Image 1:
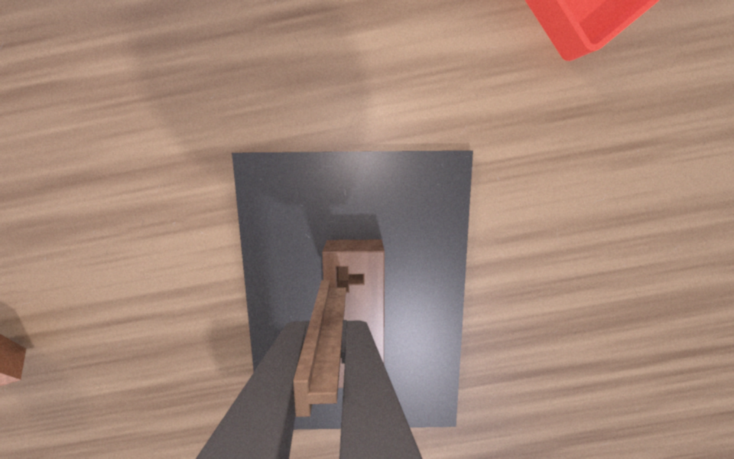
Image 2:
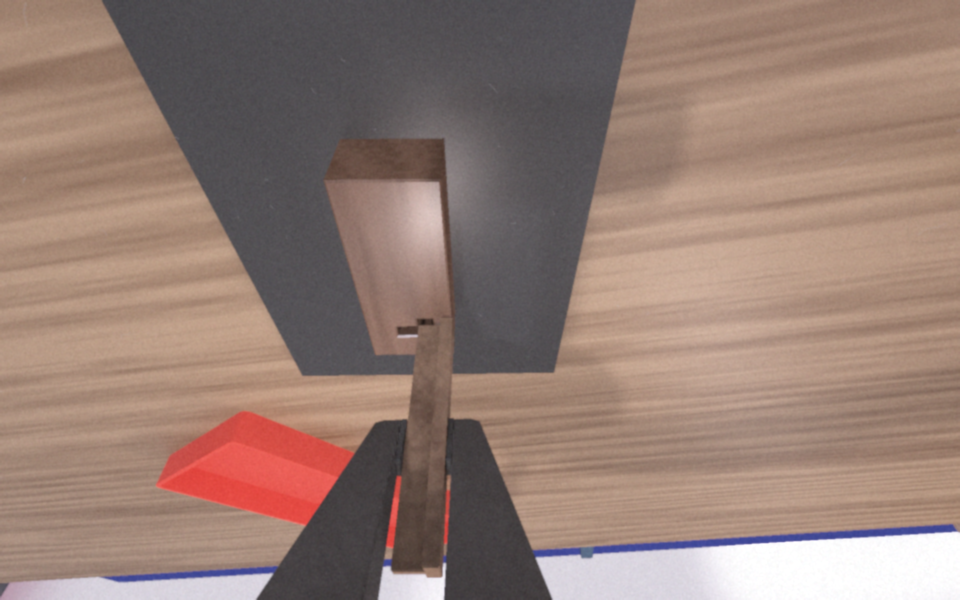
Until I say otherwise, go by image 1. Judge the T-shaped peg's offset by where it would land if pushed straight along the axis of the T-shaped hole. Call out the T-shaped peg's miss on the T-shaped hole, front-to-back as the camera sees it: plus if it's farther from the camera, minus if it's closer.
+6.2 mm
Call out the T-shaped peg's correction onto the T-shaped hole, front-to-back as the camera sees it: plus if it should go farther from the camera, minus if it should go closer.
-6.2 mm
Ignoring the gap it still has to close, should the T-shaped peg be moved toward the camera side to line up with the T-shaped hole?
Yes
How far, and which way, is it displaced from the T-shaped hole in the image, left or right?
6.9 mm left
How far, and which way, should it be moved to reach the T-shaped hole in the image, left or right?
6.9 mm right
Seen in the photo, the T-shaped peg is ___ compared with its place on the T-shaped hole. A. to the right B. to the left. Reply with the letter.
B
